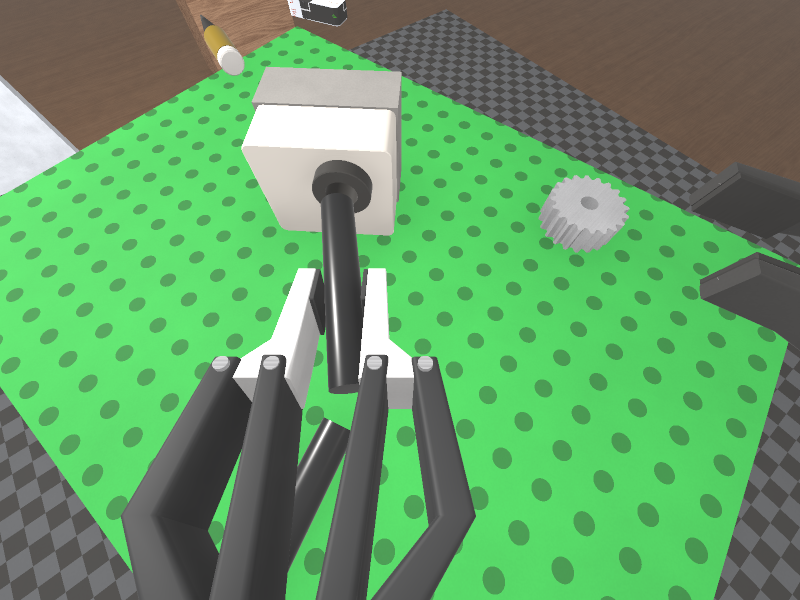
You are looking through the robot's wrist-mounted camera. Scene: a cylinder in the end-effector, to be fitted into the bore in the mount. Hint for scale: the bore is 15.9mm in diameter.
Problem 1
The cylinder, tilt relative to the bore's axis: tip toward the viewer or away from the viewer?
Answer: Away

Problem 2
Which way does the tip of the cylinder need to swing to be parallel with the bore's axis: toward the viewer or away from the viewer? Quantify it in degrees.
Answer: 4° toward

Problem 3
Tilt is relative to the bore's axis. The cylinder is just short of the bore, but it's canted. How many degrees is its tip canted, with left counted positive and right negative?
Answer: +11°

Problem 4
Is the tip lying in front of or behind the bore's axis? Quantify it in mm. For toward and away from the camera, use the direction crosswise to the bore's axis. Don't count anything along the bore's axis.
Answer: 1.4 mm behind

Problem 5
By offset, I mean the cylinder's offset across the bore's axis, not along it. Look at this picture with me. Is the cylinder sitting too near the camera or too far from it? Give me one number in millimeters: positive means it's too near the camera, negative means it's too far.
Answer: -1.4 mm
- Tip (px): [337, 205]
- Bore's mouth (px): [341, 194]
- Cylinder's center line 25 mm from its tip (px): [340, 247]
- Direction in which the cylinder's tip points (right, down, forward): [-0.14, -0.89, 0.44]
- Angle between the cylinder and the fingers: 17°
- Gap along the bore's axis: 5.7 mm
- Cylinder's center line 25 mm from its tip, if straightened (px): [329, 247]
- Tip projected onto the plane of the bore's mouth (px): [338, 196]
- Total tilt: 12°
